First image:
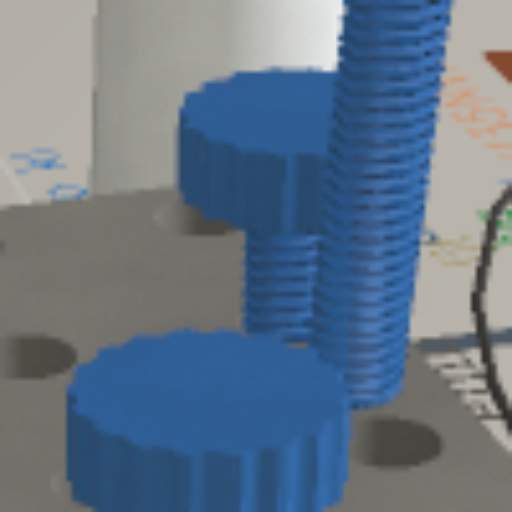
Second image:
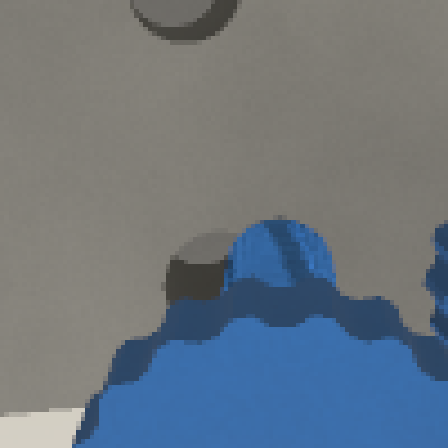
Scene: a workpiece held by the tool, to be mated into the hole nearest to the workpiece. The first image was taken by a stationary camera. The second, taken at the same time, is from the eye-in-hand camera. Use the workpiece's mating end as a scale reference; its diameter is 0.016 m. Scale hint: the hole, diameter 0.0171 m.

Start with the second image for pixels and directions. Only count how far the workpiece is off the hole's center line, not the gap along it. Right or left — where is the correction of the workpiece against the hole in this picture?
Left
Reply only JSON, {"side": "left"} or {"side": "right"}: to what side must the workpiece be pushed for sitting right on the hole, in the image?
{"side": "left"}
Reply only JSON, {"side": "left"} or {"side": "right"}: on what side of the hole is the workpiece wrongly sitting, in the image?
{"side": "right"}
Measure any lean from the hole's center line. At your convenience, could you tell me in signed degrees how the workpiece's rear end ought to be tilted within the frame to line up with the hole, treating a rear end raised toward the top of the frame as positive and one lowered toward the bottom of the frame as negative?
+1.7°
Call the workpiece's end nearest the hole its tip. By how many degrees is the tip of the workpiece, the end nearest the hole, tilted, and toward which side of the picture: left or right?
5.8° to the right
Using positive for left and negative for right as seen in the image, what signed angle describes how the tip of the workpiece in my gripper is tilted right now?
-5.8°
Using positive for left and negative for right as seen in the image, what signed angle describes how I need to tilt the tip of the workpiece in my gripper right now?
5.8°
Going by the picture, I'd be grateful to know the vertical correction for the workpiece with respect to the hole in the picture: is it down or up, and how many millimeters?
Down, 4.1 mm
